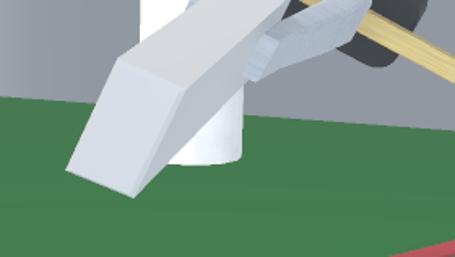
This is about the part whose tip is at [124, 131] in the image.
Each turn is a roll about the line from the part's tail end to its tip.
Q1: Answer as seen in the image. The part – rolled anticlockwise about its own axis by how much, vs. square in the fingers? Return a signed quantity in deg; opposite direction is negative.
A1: 1.9
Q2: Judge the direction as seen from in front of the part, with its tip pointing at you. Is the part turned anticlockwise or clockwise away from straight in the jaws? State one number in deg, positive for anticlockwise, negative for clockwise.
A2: 1.9
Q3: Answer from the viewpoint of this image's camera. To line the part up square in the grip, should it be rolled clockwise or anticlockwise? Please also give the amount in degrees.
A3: Clockwise, 1.9°
